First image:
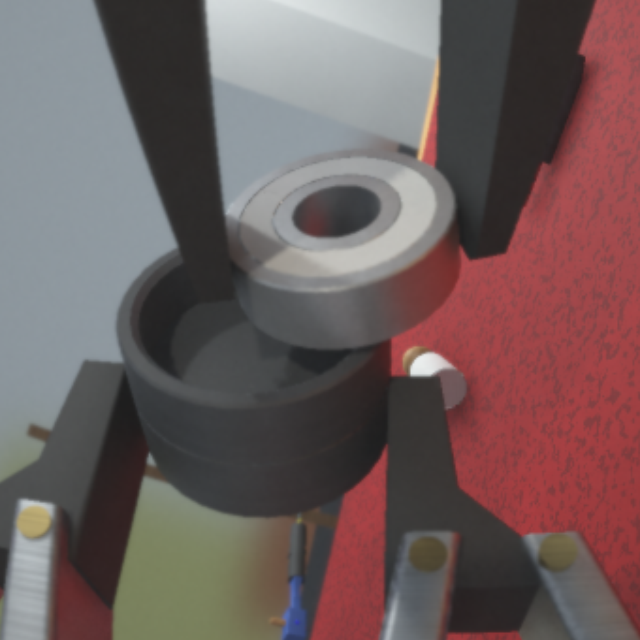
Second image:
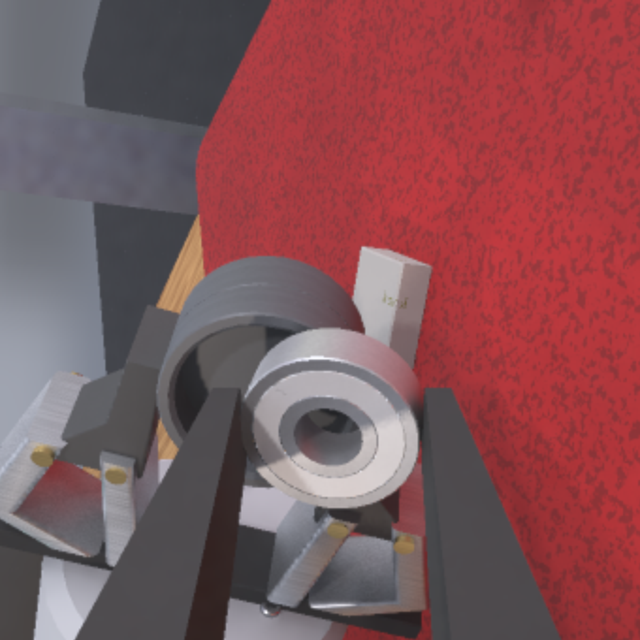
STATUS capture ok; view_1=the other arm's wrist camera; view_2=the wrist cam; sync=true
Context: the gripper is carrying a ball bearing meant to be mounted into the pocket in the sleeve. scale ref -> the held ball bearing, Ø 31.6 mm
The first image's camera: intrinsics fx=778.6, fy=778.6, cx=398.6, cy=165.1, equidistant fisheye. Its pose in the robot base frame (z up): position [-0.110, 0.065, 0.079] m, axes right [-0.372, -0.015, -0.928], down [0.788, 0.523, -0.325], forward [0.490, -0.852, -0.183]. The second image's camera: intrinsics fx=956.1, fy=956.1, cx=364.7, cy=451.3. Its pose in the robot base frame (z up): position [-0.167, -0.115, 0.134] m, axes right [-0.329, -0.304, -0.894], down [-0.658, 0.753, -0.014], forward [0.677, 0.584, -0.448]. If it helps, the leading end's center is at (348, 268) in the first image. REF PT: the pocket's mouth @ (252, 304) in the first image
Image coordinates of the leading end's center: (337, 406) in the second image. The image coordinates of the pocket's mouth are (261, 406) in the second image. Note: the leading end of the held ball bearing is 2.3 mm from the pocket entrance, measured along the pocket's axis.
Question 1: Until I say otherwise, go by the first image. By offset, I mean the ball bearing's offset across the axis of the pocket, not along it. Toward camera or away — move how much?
3.7 mm toward the camera.

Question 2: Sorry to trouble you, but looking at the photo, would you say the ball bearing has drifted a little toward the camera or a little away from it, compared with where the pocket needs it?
away

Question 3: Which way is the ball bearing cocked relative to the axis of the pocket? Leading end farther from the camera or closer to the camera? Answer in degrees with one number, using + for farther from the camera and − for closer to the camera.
2

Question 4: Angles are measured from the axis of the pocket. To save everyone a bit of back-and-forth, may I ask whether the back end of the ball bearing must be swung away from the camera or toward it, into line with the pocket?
Away

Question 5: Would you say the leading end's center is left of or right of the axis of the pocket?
right

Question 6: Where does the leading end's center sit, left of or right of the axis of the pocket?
right

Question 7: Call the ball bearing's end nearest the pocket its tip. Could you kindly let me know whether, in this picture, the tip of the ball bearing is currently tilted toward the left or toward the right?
The tip is tilted toward the right.

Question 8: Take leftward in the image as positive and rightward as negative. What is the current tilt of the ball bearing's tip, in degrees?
-8°

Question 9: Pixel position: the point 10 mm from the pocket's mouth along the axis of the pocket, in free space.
(245, 244)

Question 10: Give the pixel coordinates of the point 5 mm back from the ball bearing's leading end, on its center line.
(342, 239)

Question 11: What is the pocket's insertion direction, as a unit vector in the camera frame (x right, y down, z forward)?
[-0.02, 0.87, 0.49]

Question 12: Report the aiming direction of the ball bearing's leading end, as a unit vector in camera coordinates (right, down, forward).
[0.12, 0.84, 0.53]

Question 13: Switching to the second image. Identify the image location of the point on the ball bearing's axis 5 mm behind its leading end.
(333, 421)

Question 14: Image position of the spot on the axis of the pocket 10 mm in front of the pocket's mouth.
(256, 438)

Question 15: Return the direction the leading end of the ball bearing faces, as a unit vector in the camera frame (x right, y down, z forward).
[0.14, -0.58, 0.80]

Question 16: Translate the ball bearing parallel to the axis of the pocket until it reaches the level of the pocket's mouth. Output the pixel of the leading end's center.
(338, 399)

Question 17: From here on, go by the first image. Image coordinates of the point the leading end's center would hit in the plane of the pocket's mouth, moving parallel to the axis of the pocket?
(348, 281)

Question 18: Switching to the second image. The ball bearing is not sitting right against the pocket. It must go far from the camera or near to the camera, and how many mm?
Far from the camera, by 3.4 mm.

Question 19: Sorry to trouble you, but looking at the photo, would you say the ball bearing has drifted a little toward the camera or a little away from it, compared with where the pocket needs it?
toward

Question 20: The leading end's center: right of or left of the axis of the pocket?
right
